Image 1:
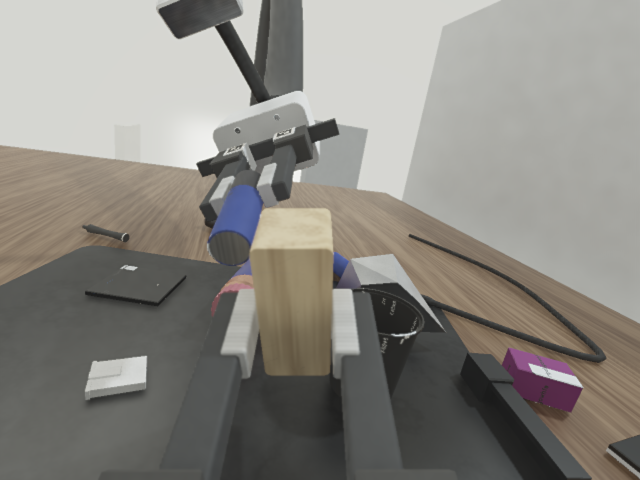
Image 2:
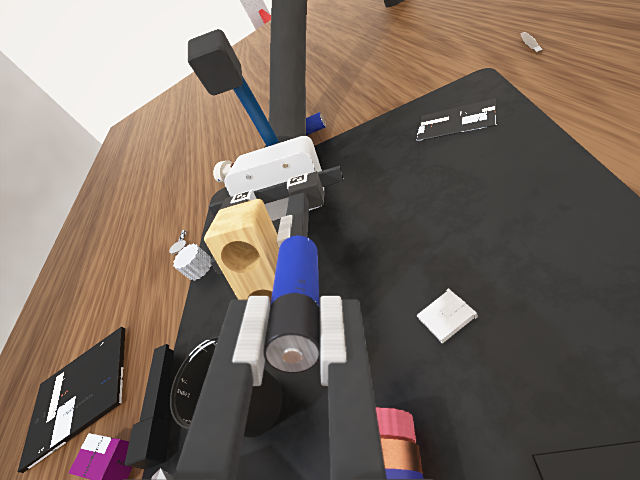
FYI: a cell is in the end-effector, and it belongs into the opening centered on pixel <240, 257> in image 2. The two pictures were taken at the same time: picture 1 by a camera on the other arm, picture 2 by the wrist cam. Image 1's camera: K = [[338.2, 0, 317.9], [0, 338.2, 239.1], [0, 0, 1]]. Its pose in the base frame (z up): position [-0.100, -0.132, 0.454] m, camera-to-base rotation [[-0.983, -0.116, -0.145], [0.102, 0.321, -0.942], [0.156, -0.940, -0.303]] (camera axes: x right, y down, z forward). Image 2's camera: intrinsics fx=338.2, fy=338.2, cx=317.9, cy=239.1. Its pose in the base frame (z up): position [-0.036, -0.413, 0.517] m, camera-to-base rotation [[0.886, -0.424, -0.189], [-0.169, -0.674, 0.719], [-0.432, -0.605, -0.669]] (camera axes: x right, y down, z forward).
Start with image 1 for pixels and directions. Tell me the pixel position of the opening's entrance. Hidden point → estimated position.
x=297, y=242
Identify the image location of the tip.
x=229, y=249
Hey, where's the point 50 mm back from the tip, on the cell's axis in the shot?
x=245, y=199
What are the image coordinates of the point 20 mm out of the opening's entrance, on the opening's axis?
x=299, y=220
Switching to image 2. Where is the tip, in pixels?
x=298, y=252
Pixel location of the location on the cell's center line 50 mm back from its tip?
x=294, y=316
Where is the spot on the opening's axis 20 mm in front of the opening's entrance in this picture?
x=232, y=280
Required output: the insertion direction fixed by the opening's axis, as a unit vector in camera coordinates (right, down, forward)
[0.00, -0.52, 0.85]
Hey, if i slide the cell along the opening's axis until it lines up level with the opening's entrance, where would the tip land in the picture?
x=298, y=250
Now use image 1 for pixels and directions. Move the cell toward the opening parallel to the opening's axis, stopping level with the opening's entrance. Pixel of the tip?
x=228, y=251
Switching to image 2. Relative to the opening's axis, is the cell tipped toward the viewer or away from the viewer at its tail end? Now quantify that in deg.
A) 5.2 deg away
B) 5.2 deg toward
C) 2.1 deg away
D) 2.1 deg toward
D
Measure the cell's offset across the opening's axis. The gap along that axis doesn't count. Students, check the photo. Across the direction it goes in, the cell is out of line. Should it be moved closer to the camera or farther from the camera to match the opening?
Farther
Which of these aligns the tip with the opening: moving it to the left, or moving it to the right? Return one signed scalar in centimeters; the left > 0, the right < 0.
3.0
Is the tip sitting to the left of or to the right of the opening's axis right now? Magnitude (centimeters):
Right, 3.0 cm
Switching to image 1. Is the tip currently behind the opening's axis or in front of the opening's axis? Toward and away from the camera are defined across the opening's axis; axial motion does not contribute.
Behind
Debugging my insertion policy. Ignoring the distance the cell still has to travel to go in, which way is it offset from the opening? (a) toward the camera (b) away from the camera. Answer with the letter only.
b
